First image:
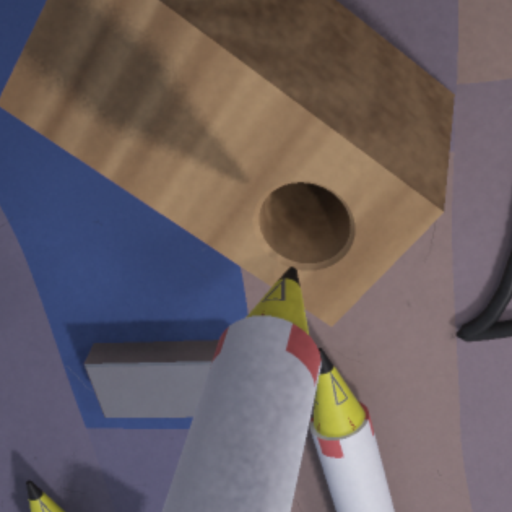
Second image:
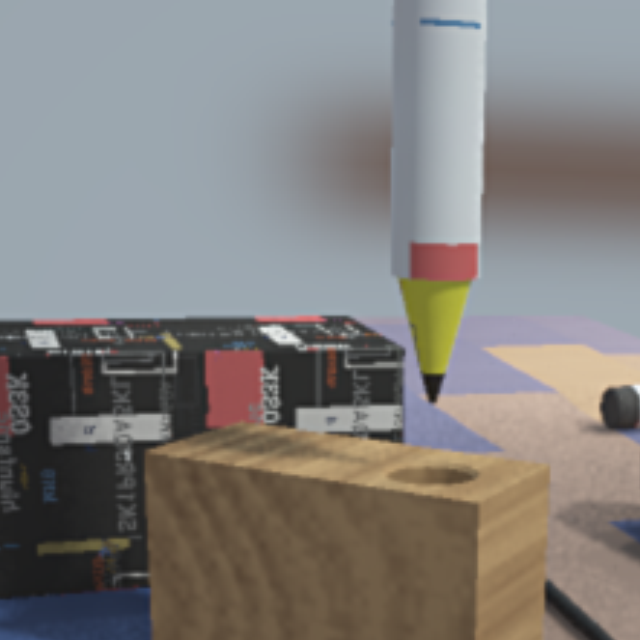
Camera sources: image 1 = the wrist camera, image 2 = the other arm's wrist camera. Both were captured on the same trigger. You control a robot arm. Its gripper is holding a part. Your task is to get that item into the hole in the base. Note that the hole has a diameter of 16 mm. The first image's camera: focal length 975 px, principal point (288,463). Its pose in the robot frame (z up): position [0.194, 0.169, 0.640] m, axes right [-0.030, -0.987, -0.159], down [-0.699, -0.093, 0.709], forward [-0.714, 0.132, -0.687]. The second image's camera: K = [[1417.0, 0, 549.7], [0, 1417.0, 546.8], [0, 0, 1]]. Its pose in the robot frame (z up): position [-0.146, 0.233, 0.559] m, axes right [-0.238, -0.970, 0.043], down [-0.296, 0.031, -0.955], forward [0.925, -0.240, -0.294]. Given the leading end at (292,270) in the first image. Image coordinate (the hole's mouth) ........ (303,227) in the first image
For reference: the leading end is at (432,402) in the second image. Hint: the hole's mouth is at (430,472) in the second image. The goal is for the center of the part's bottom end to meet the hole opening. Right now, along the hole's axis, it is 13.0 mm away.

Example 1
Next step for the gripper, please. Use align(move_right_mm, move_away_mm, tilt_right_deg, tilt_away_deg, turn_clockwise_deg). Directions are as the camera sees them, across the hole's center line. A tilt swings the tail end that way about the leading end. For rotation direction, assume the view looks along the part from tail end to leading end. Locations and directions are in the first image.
align(-0.1, 0.0, 0, 0, 0)

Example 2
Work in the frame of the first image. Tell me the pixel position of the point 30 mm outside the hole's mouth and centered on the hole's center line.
(274,335)

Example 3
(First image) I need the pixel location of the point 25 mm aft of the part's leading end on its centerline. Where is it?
(265,369)

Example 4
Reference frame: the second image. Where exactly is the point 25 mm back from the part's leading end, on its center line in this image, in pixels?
(435,261)

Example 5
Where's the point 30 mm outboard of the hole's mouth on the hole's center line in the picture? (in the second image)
(433,307)

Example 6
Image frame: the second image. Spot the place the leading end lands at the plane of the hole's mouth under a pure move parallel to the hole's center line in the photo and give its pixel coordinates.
(431,472)

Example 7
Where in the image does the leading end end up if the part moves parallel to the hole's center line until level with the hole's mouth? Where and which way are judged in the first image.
(304,227)
